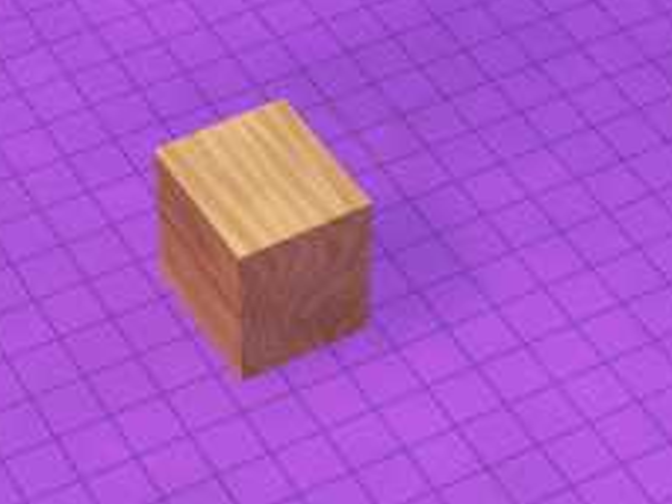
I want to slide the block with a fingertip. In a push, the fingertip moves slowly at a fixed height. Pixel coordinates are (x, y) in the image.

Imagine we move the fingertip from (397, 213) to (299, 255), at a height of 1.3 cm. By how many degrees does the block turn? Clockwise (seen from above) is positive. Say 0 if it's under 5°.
0
